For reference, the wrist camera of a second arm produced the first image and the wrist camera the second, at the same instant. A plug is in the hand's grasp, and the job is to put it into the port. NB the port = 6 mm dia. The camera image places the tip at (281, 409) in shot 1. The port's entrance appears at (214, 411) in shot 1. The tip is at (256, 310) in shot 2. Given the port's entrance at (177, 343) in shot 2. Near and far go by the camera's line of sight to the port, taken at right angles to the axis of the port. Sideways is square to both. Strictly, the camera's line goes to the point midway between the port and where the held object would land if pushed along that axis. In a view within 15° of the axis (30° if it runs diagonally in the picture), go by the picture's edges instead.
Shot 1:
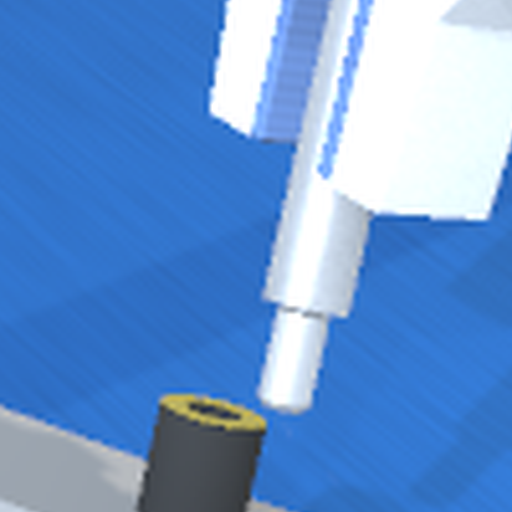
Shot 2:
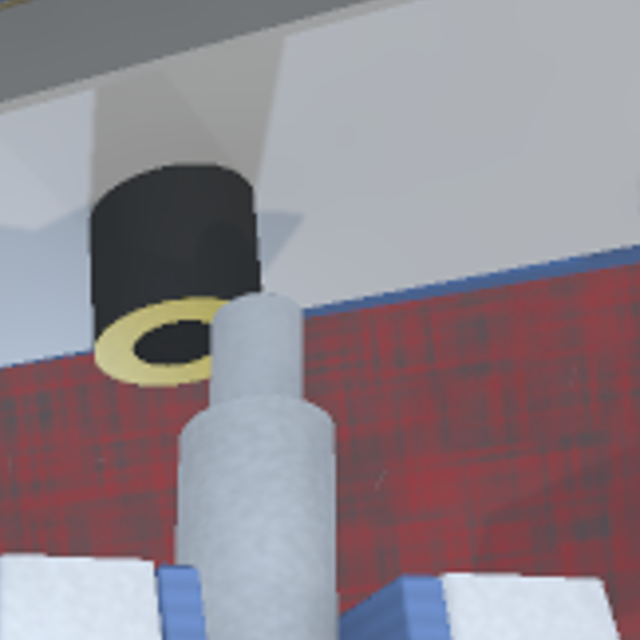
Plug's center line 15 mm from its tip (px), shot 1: (313, 269)
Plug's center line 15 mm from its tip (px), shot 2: (254, 485)
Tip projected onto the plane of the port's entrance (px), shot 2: (255, 293)
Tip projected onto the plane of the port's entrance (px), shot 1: (278, 422)

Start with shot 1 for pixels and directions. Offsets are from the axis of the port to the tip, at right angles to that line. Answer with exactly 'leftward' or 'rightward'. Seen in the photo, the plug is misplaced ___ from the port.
rightward

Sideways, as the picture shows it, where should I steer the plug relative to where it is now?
Further left

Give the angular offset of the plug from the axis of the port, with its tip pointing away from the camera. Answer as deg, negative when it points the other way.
-7

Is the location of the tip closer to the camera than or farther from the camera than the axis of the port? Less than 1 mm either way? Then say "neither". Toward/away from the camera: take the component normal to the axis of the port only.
Farther

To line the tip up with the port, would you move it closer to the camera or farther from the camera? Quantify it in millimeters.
1.8 mm closer

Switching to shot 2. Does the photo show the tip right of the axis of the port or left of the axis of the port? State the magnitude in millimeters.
5.1 mm right

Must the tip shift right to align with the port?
No
